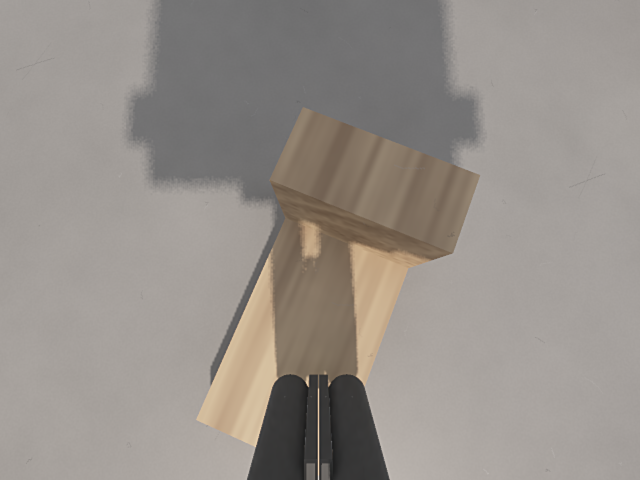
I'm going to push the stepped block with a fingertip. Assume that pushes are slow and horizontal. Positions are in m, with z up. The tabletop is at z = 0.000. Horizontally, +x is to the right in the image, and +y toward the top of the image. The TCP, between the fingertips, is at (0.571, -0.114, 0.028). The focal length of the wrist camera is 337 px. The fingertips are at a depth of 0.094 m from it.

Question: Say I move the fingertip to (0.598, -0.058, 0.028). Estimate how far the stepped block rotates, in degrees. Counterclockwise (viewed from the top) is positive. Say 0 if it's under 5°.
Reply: 23
